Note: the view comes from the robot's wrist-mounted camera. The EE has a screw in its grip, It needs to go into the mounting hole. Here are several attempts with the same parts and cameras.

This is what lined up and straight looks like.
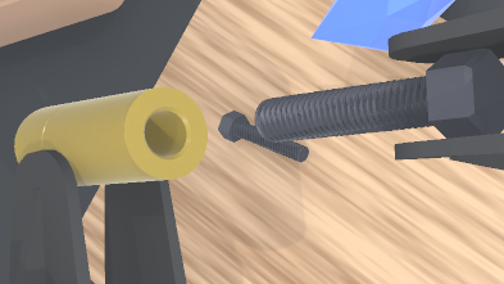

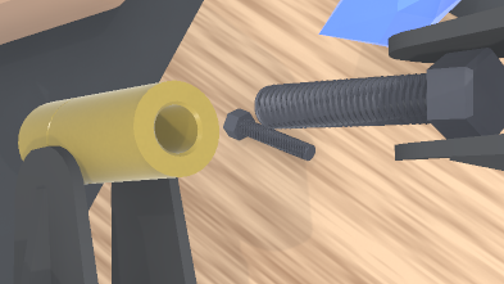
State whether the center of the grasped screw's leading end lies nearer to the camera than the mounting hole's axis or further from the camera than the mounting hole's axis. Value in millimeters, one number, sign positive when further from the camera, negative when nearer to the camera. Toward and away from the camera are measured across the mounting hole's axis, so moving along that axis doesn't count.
+3.0
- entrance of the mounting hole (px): (178, 128)

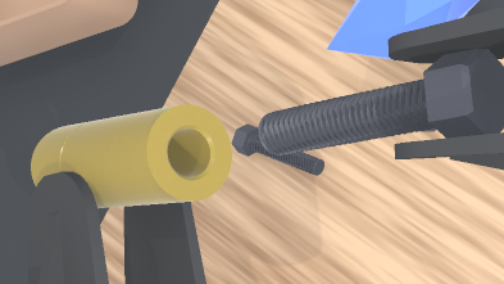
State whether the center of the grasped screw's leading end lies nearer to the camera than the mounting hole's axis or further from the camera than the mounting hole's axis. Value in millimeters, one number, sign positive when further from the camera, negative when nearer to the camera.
+2.8
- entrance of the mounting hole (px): (191, 152)

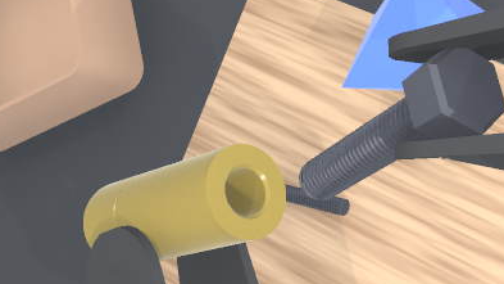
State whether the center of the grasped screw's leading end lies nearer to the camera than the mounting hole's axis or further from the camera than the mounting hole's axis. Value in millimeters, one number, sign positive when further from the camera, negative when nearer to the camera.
+5.3
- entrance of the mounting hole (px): (248, 191)
